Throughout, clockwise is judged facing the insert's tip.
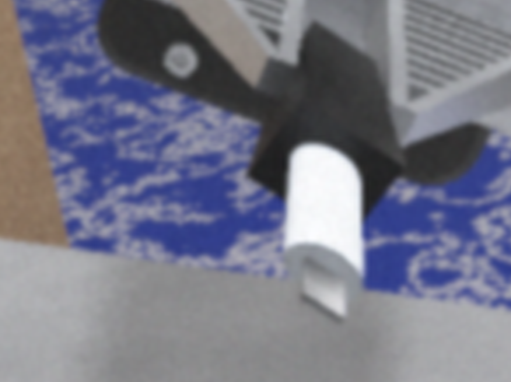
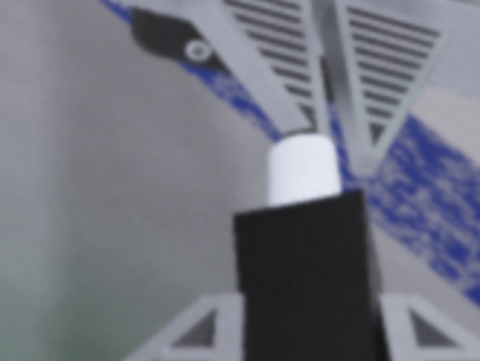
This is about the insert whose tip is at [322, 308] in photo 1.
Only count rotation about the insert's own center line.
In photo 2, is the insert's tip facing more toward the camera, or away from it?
away
